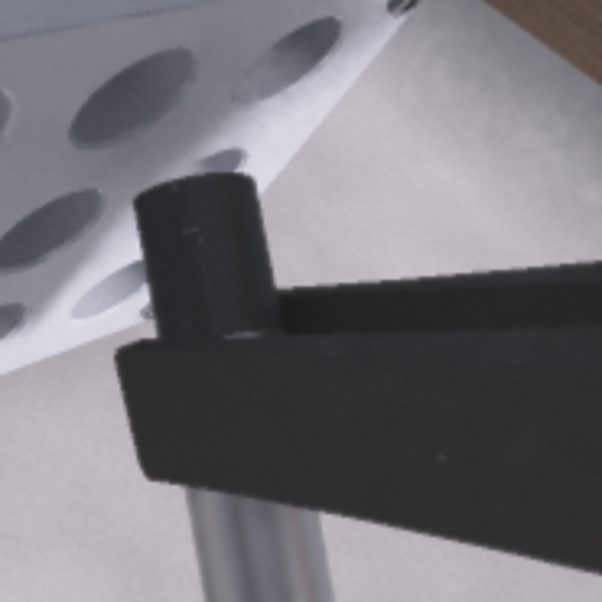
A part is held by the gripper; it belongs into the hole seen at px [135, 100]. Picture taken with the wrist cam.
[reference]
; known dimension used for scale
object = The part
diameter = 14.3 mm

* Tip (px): x=193, y=188
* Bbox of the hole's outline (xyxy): [73, 51, 196, 146]
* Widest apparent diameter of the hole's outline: 144 px
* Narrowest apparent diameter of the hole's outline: 57 px
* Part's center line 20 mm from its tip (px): x=225, y=360
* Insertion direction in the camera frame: [-0.54, -0.81, 0.23]
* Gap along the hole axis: 7.3 mm
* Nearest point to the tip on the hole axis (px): x=172, y=154
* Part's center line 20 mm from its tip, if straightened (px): x=290, y=329
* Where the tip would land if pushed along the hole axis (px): x=159, y=138

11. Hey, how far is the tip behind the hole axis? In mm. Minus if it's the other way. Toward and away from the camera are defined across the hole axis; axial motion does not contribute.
12.9

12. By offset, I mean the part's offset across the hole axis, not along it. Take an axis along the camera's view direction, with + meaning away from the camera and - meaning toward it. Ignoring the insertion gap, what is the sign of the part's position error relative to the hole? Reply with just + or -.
+

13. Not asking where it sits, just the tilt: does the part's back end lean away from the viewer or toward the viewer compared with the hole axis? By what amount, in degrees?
Away, 5°

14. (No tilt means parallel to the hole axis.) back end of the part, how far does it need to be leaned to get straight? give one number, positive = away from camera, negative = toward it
-5°

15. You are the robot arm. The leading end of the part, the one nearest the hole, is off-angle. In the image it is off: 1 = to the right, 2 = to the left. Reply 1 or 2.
1

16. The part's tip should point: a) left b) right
a
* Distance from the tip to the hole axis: 12.9 mm
